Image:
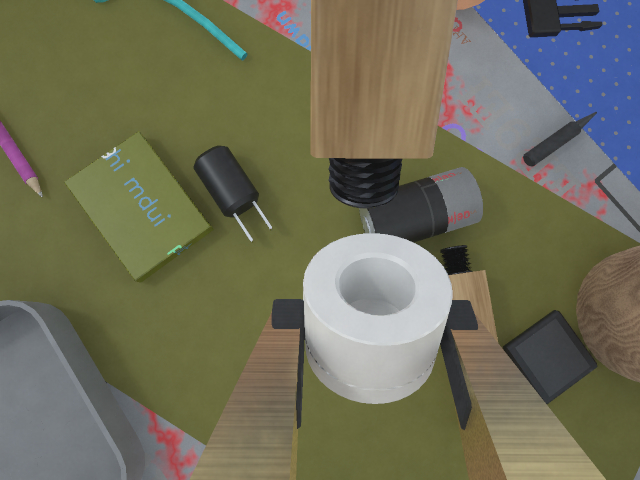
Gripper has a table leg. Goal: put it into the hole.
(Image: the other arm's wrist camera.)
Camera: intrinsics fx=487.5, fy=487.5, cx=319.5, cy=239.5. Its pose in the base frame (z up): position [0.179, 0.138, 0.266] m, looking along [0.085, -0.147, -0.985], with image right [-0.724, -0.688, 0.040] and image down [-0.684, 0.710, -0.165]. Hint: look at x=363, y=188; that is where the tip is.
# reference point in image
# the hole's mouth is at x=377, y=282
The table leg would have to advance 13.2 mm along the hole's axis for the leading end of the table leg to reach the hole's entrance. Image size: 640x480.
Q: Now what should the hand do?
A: Move the table leg 5 mm right and 16 mm towards the camera. Then slide it straight in.

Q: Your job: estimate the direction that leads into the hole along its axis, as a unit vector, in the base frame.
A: [-0.44, 0.42, -0.79]

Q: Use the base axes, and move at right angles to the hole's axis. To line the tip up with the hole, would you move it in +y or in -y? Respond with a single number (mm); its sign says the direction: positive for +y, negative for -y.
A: +8

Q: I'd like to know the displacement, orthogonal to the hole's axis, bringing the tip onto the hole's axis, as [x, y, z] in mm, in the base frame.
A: [-10.7, 7.8, 10.1]
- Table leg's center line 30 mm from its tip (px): x=373, y=56
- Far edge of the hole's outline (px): x=379, y=255
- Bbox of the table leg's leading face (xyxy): [331, 169, 395, 208]
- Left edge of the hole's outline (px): x=339, y=278
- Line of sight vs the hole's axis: 42.3°
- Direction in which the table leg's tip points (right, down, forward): [0.00, 0.73, 0.68]
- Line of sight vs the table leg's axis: 53.1°
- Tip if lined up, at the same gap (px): x=382, y=237
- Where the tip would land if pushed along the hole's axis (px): x=360, y=231
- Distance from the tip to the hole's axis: 17 mm
